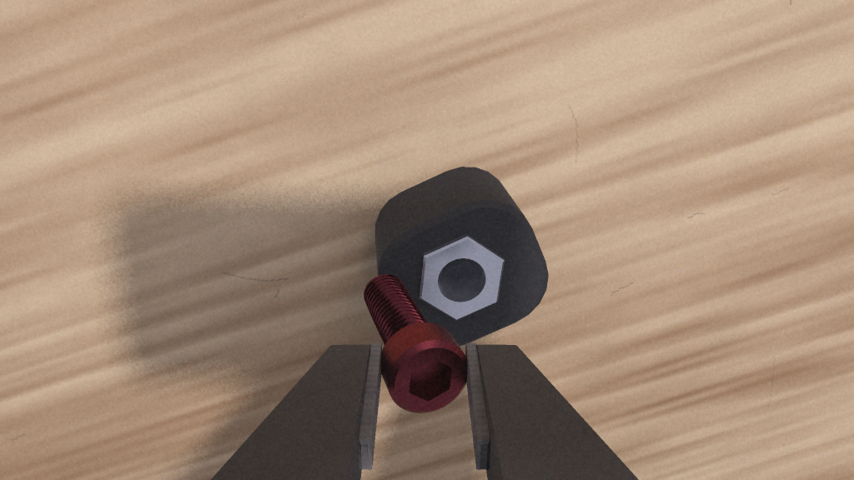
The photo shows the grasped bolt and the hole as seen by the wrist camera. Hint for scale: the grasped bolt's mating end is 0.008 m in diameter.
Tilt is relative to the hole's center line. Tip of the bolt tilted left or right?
Left
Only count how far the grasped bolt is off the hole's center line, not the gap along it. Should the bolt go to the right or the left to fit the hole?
It should go to the right.
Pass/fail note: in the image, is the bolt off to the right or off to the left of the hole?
Off to the left
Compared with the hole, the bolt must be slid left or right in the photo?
Right
